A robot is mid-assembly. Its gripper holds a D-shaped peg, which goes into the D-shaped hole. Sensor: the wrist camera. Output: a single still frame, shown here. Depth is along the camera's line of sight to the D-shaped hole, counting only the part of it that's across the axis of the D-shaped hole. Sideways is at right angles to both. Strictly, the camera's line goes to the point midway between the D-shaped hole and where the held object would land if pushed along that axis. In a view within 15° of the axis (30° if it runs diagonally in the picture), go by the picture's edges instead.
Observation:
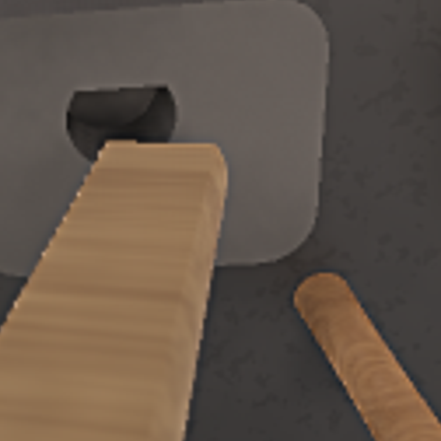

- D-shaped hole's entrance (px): [121, 118]
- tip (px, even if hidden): [161, 176]
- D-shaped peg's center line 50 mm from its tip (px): [110, 317]
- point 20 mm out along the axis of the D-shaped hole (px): [134, 155]
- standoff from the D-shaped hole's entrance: 31.7 mm
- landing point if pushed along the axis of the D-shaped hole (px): [135, 114]
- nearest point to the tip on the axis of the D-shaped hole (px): [143, 180]
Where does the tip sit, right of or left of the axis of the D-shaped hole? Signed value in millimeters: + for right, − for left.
2.9
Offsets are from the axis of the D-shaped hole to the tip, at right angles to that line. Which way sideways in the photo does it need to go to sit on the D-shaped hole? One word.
left
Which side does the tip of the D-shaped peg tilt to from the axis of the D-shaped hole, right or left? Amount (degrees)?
right, 14.0°
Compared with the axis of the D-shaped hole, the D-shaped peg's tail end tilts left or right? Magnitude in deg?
left, 14.0°
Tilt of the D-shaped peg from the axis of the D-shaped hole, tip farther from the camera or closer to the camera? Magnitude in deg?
farther, 8.3°
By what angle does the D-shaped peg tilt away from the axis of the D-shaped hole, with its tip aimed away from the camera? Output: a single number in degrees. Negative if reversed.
8.3
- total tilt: 16.2°
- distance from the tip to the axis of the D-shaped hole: 2.9 mm
